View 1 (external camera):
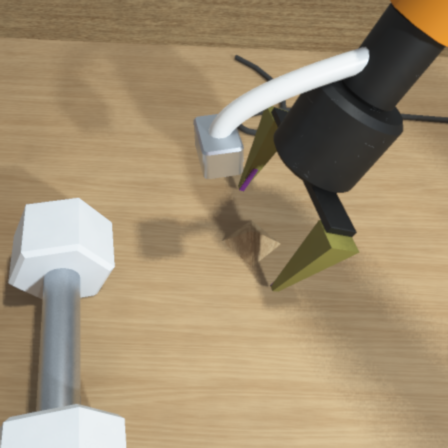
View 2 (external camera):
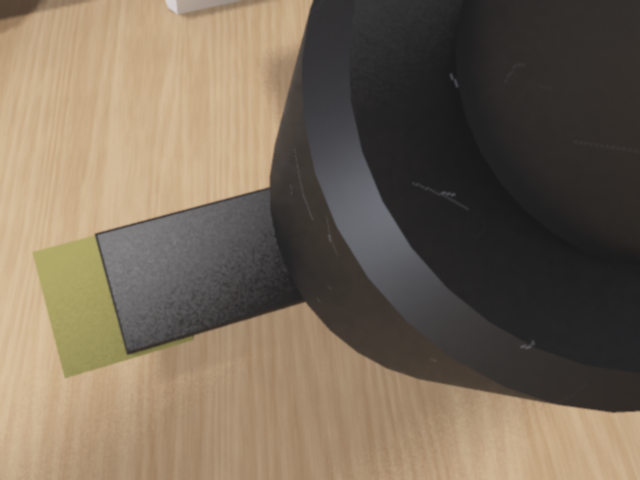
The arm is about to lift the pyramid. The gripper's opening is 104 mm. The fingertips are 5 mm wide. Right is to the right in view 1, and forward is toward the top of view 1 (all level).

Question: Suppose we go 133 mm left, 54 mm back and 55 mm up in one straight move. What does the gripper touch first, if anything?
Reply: Nothing
